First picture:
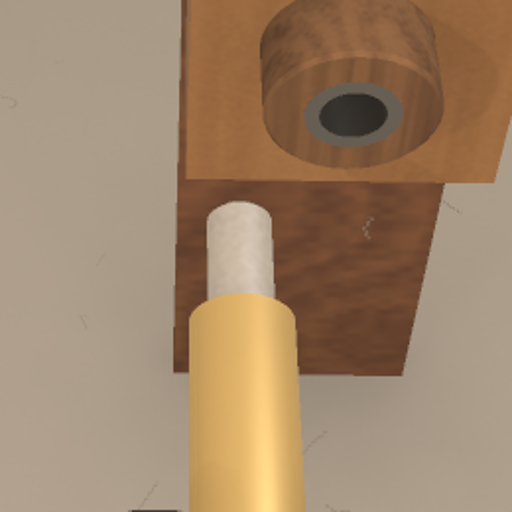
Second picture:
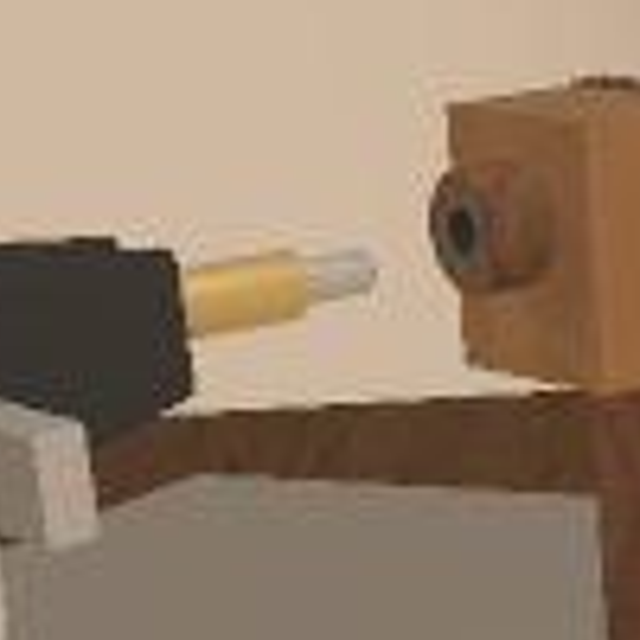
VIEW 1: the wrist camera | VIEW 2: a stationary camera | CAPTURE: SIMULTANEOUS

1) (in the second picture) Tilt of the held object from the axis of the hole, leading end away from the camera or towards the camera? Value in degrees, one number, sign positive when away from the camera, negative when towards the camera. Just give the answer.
0
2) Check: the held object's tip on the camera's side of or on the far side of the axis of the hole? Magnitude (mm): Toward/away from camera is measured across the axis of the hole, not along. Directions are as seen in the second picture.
Far side, 10.6 mm
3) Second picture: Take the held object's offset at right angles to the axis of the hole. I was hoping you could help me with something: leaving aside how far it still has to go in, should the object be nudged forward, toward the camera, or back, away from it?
forward
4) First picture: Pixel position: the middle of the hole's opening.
(353, 115)
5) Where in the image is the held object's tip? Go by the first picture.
(239, 214)
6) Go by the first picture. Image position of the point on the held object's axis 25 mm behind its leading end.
(246, 482)
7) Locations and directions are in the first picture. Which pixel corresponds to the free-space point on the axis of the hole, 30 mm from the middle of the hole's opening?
(382, 424)
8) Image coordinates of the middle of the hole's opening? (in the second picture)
(462, 232)
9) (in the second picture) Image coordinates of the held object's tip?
(368, 270)
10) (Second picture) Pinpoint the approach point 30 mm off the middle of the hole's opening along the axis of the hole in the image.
(248, 270)
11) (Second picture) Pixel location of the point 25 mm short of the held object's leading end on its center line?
(189, 302)
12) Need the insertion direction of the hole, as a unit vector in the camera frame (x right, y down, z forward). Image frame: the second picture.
[0.80, -0.11, 0.59]
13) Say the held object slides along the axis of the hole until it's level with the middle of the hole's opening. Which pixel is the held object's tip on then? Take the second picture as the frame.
(420, 261)
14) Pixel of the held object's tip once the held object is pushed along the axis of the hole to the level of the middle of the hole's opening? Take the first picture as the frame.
(237, 146)
